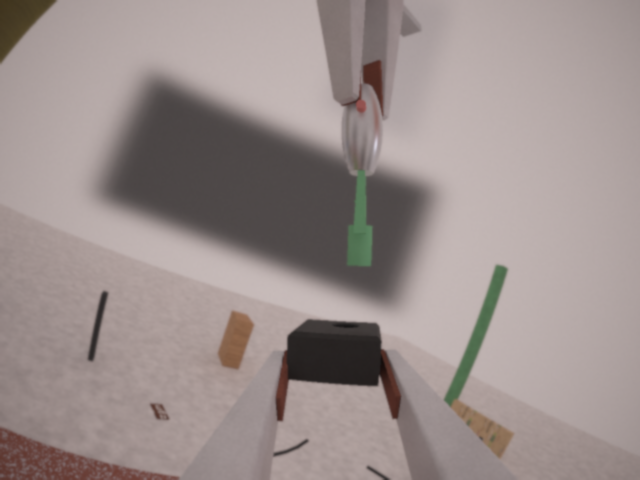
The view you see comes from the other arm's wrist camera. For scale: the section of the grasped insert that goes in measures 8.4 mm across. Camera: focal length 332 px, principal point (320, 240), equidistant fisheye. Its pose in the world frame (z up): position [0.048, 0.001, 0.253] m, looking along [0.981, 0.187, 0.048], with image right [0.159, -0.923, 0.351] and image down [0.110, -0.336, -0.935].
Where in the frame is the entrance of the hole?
(345, 325)
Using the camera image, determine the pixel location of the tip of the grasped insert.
(359, 265)
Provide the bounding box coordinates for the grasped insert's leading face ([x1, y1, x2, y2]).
[347, 265, 370, 266]
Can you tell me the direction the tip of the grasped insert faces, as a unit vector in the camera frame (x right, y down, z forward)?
[-0.04, 1.00, -0.08]
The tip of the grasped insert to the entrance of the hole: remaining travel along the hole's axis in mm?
21.4 mm
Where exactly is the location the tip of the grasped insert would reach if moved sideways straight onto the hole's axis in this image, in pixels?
(348, 265)
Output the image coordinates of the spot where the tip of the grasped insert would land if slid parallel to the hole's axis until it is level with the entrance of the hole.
(356, 325)
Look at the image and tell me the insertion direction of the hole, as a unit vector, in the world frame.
[0.03, -0.31, -0.95]
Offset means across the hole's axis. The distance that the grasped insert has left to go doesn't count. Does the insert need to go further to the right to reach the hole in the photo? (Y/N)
N
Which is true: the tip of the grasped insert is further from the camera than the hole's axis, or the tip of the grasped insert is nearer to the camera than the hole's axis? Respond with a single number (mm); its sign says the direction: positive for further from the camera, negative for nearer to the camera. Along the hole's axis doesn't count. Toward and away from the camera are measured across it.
-0.5
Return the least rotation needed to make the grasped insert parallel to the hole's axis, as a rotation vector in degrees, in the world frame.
[0, 0, 0]
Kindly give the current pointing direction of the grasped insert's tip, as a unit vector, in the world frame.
[0.03, -0.31, -0.95]
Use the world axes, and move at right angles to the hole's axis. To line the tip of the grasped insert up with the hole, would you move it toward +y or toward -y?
+y
